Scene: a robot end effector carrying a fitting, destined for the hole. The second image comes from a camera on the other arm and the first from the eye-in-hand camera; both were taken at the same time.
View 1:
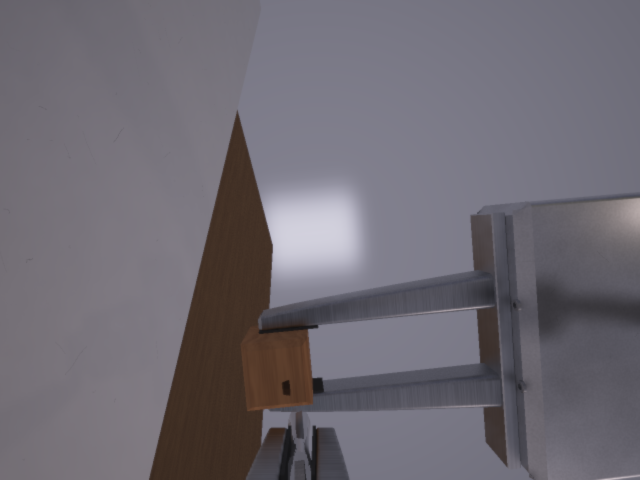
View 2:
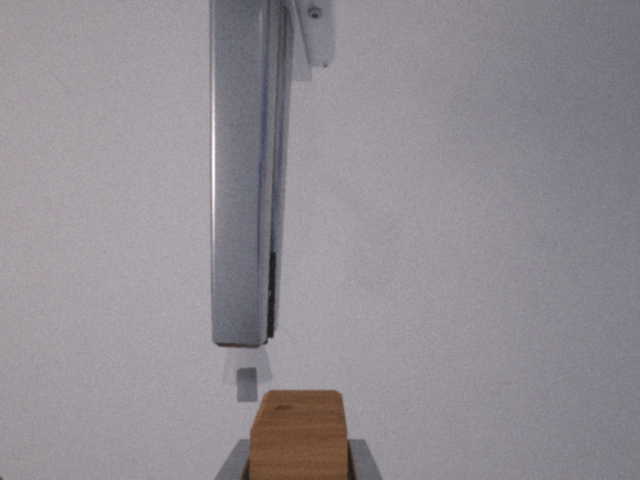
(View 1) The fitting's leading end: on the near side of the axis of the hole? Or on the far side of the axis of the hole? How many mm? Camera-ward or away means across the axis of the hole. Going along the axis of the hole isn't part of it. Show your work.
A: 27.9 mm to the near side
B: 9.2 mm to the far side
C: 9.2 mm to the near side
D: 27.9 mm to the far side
View 1: tip at (299, 417), hole at (286, 388)
View 2: tip at (248, 400), hole at (284, 407)
Let g be the gap along the axis, d the offset away from view 1's camera, and s the offset to the right in view 1
s ≈ 6.0 mm
In view 1 it looks 9.8 mm out along the axis: 0.41 g + 0.91 d - 0.04 s = 9.8
In view 2 it looks 2.4 mm out along the axis: 0.92 g + 0.1 d - 0.38 s = 2.4
Solving: g = 4.1 mm, d = 9.2 mm
Final answer: B
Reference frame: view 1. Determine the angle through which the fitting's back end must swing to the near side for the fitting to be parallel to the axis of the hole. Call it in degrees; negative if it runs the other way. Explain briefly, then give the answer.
If it were straight, the fitting would be seen about 28° from end-on
It's seen about 29° from end-on
Its back end leans 29 - 28 = 1° to the far side, so its tip points to the near side
Final answer: +1
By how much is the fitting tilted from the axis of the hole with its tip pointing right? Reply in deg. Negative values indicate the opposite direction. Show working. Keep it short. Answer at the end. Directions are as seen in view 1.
Tip at (299, 417)
30 mm back along its center line: (300, 472)
If it were straight, that would be at (297, 470)
The difference has a component of 3.8 px right
At about 3.38 px/mm, that's 3.8 / 3.38 = 1.1 mm
Its back end leans asin(1.1 / 30) = 2° that way, so its tip points left
Final answer: -2
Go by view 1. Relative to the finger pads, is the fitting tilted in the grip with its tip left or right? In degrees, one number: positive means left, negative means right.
+4
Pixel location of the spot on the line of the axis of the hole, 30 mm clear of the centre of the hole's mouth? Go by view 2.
(284, 306)
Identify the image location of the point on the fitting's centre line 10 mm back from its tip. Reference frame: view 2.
(247, 365)
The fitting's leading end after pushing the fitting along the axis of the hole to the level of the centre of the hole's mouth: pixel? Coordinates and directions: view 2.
(248, 414)
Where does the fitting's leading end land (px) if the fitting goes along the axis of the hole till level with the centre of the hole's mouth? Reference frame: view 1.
(299, 412)
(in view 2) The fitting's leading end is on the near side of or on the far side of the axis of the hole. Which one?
Near side
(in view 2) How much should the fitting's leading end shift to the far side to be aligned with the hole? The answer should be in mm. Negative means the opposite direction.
+2.9
